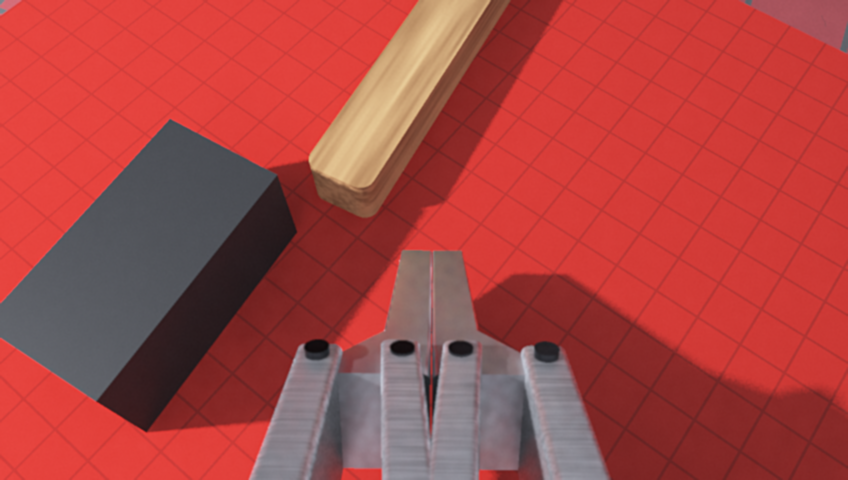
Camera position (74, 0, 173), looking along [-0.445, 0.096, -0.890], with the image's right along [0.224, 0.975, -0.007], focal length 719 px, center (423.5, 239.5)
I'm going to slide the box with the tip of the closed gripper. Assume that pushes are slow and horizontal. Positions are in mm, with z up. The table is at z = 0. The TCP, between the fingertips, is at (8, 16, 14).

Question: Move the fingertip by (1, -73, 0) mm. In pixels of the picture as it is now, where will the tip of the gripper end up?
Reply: (121, 362)

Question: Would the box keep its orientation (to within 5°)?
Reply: No.

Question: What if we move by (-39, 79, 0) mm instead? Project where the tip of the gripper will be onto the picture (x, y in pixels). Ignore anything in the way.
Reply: (678, 102)
